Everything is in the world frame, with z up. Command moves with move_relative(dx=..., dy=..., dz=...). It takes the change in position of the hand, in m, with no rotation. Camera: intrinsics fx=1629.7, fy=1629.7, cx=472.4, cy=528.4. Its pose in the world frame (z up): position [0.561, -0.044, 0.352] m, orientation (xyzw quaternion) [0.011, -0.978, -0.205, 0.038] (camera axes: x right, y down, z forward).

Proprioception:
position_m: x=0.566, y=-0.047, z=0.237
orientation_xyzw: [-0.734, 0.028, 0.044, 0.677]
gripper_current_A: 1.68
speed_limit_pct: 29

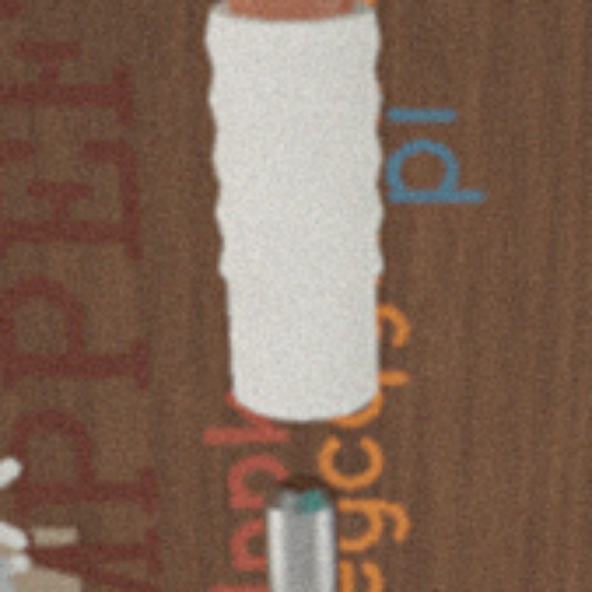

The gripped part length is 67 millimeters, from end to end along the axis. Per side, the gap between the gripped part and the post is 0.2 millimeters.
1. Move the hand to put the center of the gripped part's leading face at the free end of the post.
move_relative(dx=0.000, dy=0.007, dz=0.003)

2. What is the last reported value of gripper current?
1.68 A
